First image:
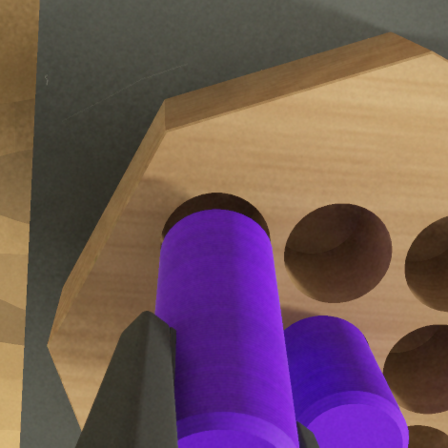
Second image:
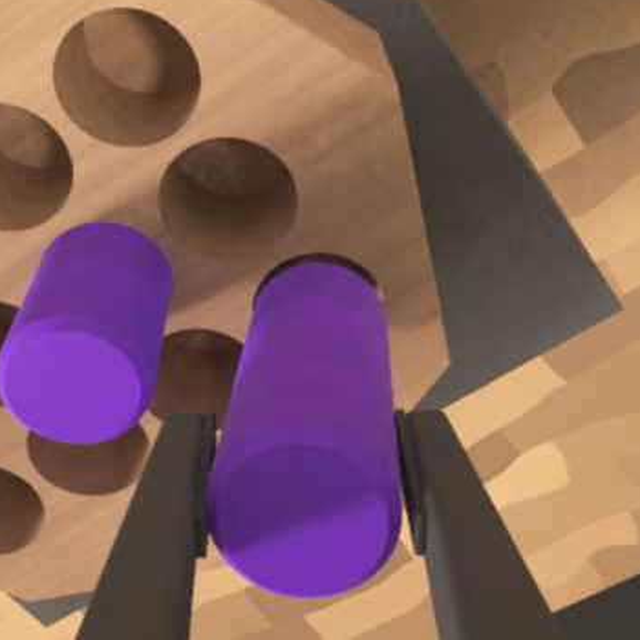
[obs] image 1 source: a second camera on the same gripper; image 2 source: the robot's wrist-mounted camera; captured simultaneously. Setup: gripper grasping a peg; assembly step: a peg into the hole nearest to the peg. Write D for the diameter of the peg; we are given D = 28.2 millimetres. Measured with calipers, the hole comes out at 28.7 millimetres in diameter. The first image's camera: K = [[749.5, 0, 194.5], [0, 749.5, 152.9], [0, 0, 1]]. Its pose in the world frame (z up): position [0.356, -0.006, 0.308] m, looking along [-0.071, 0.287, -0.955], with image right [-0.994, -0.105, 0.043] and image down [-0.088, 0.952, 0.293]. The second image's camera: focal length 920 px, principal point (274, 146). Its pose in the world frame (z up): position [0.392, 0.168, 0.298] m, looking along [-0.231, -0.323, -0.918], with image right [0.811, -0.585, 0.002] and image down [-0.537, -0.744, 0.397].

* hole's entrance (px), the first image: (215, 244)
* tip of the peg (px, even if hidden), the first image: (216, 252)
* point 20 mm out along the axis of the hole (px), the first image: (221, 279)
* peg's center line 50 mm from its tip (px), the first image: (219, 402)
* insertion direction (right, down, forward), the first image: [-0.04, -0.29, 0.96]
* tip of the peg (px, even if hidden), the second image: (319, 322)
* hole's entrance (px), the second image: (318, 310)
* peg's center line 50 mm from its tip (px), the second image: (307, 452)
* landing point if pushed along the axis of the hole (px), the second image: (318, 309)
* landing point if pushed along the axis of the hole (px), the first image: (215, 244)

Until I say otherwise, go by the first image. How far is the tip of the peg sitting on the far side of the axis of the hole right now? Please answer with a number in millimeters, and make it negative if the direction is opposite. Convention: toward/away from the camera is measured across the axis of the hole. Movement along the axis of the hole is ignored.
0.0

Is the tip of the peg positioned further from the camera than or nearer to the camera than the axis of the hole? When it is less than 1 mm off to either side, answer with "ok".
ok

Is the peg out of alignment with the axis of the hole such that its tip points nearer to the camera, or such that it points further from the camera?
nearer

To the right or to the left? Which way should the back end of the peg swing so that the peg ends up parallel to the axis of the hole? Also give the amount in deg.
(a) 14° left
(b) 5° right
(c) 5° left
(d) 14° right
b

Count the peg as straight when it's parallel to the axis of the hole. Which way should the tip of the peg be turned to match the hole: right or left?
Left

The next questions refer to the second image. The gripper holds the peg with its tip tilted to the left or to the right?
The tip is tilted to the right.

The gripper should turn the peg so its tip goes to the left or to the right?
So the tip goes to the left.
